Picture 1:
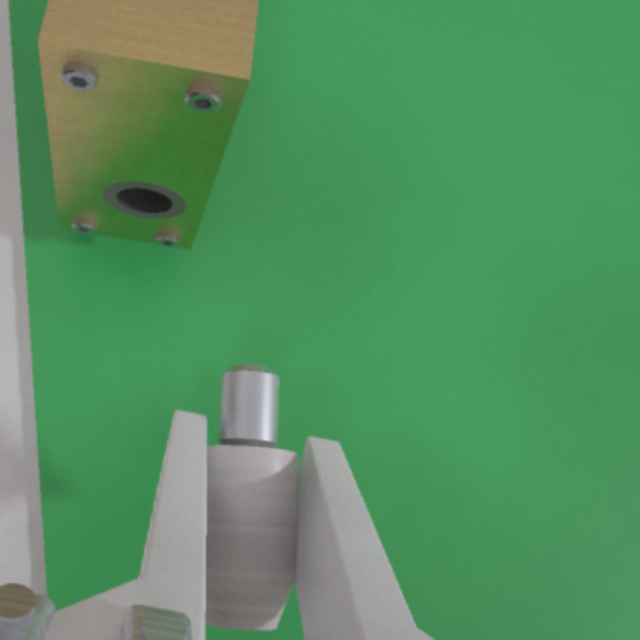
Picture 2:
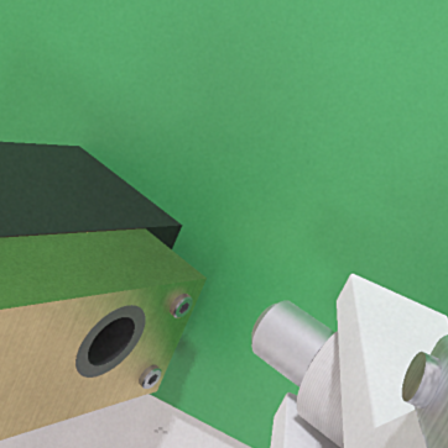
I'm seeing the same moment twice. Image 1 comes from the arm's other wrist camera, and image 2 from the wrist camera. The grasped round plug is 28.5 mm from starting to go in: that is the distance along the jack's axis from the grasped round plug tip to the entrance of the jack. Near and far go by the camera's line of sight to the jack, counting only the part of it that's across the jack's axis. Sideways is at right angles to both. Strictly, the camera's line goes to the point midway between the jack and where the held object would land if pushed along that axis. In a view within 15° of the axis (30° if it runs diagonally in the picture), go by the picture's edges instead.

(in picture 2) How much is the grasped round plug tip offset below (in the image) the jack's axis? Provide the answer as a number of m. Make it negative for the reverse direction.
-0.0196
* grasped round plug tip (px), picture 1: [250, 368]
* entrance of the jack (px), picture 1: [144, 200]
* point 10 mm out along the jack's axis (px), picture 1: [136, 250]
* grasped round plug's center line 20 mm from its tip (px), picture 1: [245, 489]
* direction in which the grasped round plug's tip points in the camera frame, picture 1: [0.06, -0.91, 0.40]
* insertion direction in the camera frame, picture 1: [0.11, -0.91, 0.41]
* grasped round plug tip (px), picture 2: [266, 322]
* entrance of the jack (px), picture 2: [111, 341]
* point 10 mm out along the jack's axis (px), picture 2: [144, 372]
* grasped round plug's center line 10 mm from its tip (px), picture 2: [312, 355]
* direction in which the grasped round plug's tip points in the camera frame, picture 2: [-0.77, -0.37, 0.52]
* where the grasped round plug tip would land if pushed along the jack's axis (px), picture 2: [157, 235]
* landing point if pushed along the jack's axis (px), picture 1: [263, 221]
